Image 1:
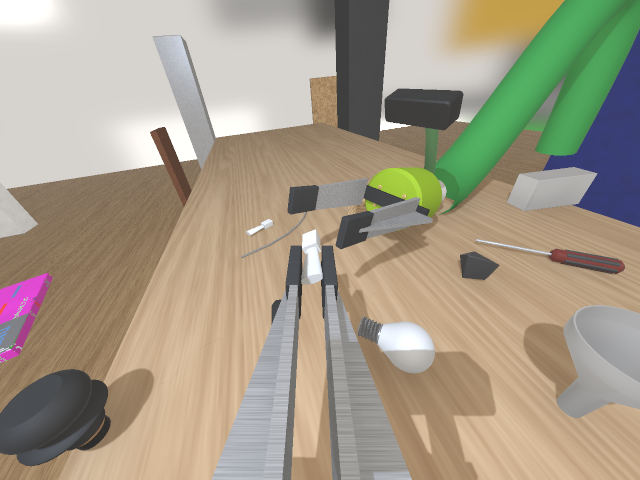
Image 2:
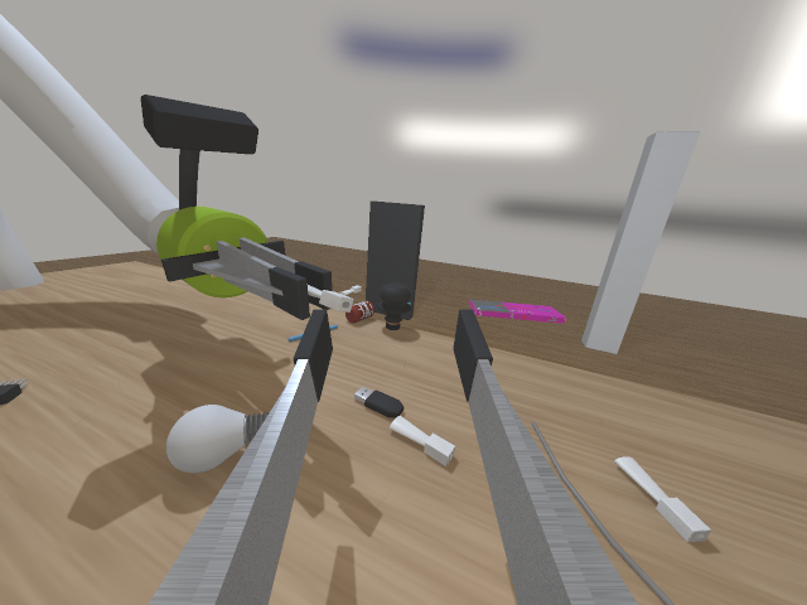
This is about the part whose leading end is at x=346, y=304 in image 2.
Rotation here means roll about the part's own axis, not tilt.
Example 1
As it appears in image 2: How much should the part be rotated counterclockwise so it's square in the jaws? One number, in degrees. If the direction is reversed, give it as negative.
24.8

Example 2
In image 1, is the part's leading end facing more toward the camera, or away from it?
away

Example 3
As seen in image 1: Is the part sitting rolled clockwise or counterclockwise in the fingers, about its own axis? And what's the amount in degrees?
24.8° counterclockwise
